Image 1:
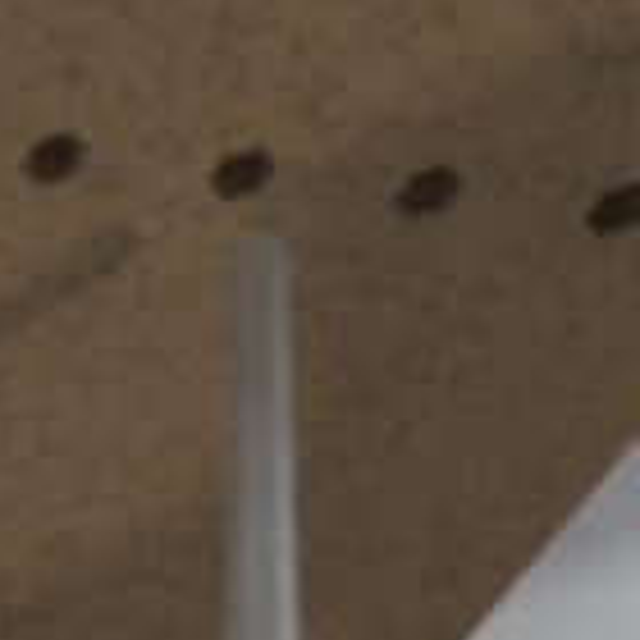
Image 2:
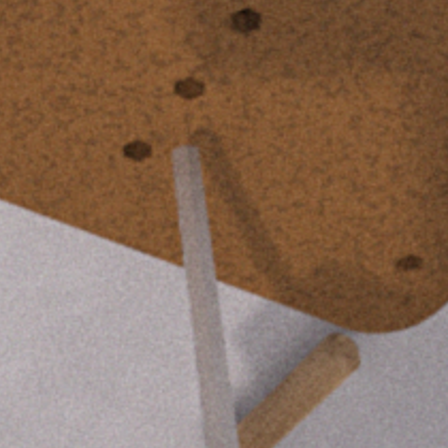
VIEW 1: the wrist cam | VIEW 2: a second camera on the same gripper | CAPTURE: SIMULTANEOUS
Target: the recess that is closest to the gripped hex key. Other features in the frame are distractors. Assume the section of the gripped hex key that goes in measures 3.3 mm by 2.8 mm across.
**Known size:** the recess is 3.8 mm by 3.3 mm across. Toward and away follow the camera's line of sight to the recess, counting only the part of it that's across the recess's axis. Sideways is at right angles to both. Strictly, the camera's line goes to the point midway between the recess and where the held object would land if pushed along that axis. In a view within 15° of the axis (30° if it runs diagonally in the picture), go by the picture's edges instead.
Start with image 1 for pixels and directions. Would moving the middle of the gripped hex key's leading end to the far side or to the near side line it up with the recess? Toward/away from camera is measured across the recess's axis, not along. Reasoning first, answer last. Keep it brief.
Image 1: tip at x=255, y=251, recess at x=240, y=178
Image 2: tip at x=184, y=151, recess at x=189, y=90
Let g be the gap along the axis, d the offset away from image 1's camera, and s the offset to the right in image 1
s ≈ -0.9 mm
In image 1 it looks 4.4 mm out along the axis: 0.6 g + 0.8 d = 4.4
In image 2 it looks 6.7 mm out along the axis: 0.68 g - 0.15 d - 0.72 s = 6.7
Solving: g = 8.7 mm, d = -1.0 mm
Answer: Far side

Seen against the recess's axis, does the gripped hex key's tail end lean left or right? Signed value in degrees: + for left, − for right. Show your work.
Tip at x=255, y=251
30 mm back along its center line: x=261, y=632
If it were straight, that would be at x=404, y=567
The difference has a component of 157.7 px left
At about 22.4 px/mm, that's 157.7 / 22.4 = 7.0 mm
Its tail end leans asin(7.0 / 30) = 13° that way, so its tip points right
Answer: 13

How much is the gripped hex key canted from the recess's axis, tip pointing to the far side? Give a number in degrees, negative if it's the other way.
-3

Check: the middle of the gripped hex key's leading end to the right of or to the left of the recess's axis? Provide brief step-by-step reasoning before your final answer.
Tip at x=255, y=251, recess at x=240, y=178
Gap along the axis ≈ 8.7 mm
Pushed straight in, it lands at x=220, y=176
Its miss has a component of 17.6 px left
Scale that way ≈ 19.26 px/mm
Offset = 17.6 / 19.26 = 0.9 mm
Answer: Left
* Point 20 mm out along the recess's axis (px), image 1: x=328, y=361
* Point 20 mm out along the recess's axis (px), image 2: x=193, y=225
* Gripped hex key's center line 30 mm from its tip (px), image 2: x=220, y=432
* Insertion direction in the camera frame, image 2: [-0.05, -0.58, 0.81]
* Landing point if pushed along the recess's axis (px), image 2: x=183, y=97
